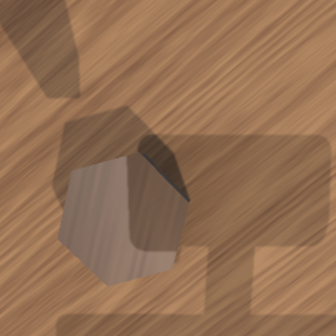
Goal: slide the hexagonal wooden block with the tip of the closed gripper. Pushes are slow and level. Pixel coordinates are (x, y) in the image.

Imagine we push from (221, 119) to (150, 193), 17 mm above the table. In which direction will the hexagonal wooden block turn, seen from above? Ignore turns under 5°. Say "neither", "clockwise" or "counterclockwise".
neither
